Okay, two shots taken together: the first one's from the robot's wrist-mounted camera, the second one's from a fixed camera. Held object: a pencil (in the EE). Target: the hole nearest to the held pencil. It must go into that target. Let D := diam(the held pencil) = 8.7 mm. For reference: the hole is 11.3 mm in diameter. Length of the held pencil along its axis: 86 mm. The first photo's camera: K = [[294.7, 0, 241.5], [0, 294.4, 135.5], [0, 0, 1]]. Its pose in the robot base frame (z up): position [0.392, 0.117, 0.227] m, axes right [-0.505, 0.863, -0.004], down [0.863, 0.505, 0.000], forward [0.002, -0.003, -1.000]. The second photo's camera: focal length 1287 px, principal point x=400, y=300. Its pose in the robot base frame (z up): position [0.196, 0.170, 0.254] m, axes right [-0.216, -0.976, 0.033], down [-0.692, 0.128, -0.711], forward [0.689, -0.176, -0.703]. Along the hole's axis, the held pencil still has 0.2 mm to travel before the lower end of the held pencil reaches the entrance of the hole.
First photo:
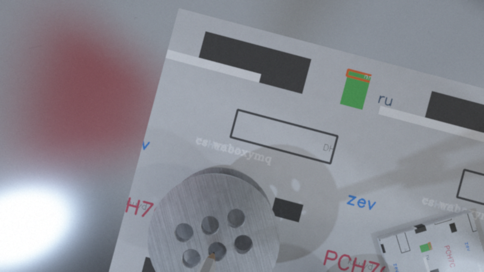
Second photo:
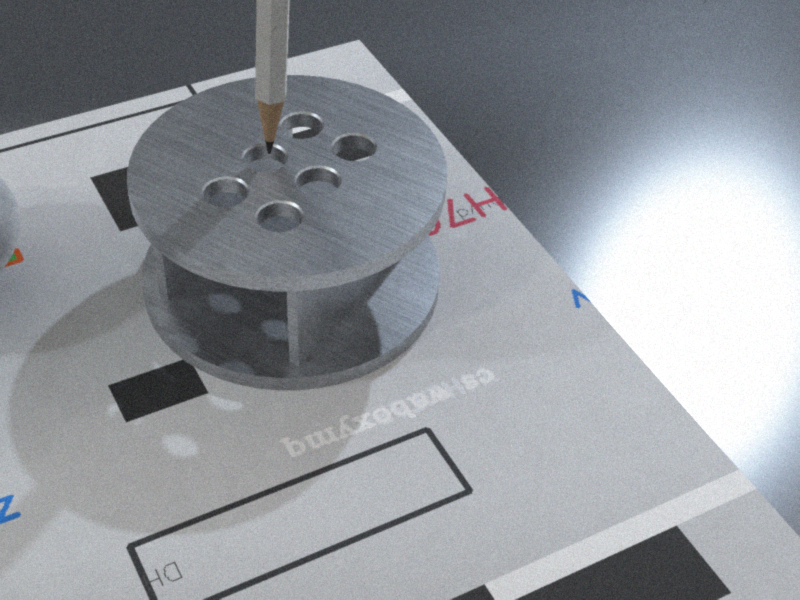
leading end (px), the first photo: x=213, y=252
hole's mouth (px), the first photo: x=217, y=251
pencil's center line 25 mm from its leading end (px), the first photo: x=206, y=269
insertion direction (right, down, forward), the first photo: [0.00, 0.00, 1.00]
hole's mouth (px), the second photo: x=264, y=157
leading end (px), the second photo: x=269, y=152
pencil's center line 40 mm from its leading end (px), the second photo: x=272, y=20
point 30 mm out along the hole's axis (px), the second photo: x=259, y=61
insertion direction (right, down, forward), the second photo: [-0.03, 0.71, 0.70]
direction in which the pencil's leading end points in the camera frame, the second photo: [-0.09, 0.73, 0.68]
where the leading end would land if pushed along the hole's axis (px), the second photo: x=269, y=153
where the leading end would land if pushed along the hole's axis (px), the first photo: x=214, y=252
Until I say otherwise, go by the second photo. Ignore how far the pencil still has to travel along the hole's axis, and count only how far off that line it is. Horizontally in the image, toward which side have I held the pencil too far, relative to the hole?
The right.
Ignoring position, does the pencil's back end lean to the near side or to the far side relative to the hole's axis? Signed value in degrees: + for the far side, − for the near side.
1
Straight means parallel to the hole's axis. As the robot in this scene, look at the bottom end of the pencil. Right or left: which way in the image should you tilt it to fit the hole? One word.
right
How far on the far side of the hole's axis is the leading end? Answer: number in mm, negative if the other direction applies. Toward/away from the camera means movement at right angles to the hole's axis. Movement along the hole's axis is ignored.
1.5
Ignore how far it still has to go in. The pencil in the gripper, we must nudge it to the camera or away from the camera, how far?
To the camera, 1.5 mm.
